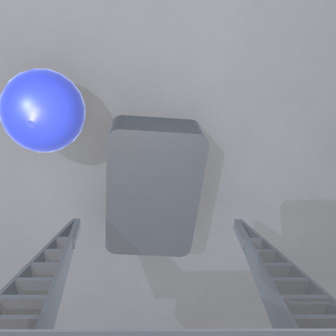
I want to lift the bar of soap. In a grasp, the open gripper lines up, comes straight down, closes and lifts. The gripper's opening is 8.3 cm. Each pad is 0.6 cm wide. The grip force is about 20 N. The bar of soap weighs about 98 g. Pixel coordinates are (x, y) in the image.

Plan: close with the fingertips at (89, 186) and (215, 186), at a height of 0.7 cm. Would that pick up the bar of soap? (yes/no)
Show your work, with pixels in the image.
Way in: clear.
The fingers overlap it by 1.9 cm from their tips.
Width at the pads: 5.5 cm
Once gripped, the pads press on it head-on.
Weight: about 98 g
Center of mass: (152, 189), 0.1 cm horizontally from the middle of where it's gripped
The pads can hold that.
Answer: yes
